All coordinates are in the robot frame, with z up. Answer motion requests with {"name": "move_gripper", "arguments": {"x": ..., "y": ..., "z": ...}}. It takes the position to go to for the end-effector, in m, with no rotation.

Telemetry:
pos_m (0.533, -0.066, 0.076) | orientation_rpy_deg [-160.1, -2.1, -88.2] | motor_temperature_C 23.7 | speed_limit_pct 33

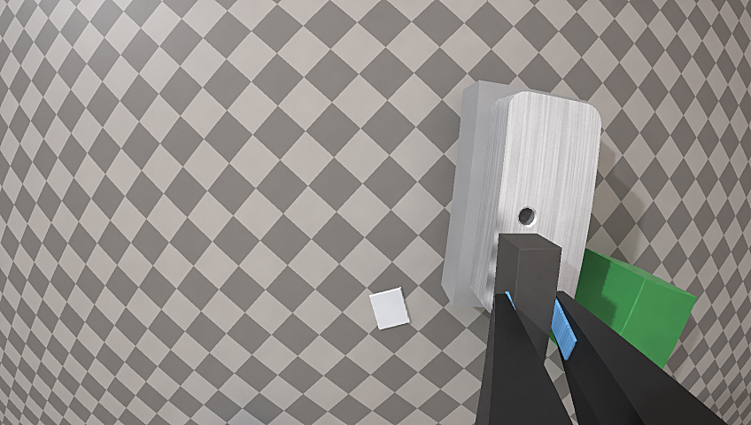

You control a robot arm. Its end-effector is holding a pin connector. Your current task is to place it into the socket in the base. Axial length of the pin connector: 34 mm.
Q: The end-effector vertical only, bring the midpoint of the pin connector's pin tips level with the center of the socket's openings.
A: {"name": "move_gripper", "arguments": {"x": 0.533, "y": -0.066, "z": 0.076}}

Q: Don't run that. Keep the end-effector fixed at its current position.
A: {"name": "move_gripper", "arguments": {"x": 0.533, "y": -0.066, "z": 0.076}}
